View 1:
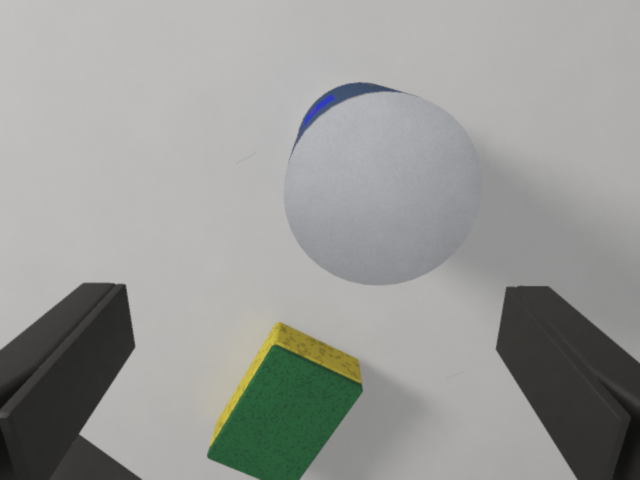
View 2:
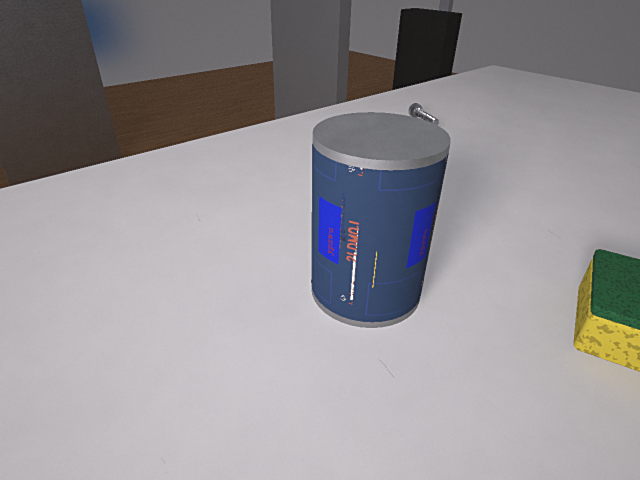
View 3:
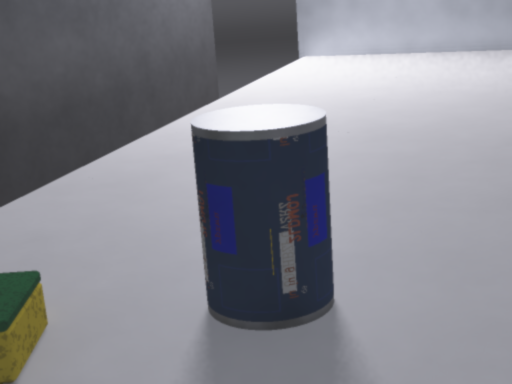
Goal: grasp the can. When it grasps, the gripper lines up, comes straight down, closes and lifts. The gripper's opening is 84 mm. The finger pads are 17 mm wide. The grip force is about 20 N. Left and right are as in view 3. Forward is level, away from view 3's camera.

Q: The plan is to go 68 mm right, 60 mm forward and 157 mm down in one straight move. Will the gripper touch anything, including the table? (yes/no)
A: yes
